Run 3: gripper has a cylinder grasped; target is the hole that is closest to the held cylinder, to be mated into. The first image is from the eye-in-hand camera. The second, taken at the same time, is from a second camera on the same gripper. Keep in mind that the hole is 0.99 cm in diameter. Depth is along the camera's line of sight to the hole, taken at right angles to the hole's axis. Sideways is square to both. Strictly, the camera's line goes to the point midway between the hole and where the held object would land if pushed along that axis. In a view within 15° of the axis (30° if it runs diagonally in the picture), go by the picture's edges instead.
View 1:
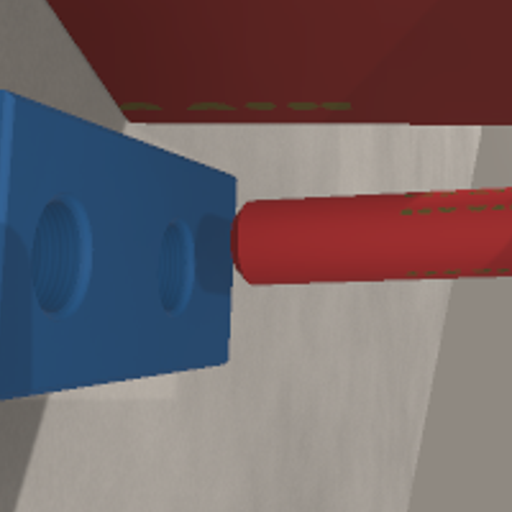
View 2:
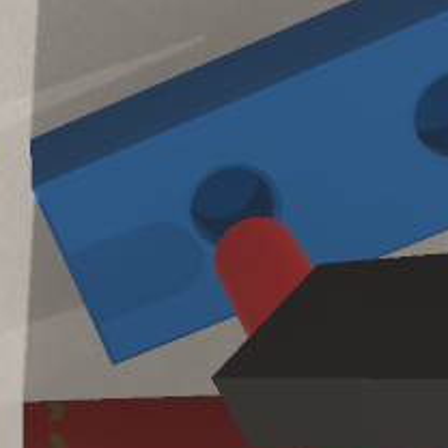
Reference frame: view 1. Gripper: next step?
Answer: Swing the cylinder's back end 4° toward the bottom of the picture, pivoting on its tip. Shift the cylinder 2.9 mm toward the bottom of the picture. Then slide it straight in.
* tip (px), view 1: [241, 243]
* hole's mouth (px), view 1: [177, 267]
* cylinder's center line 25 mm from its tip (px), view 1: [463, 233]
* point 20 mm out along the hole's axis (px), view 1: [351, 272]
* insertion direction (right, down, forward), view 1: [-0.98, -0.01, 0.18]
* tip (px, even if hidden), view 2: [253, 252]
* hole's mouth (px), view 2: [233, 210]
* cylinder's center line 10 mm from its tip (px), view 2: [272, 287]
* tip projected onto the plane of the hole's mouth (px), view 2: [243, 232]
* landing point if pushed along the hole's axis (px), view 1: [178, 241]
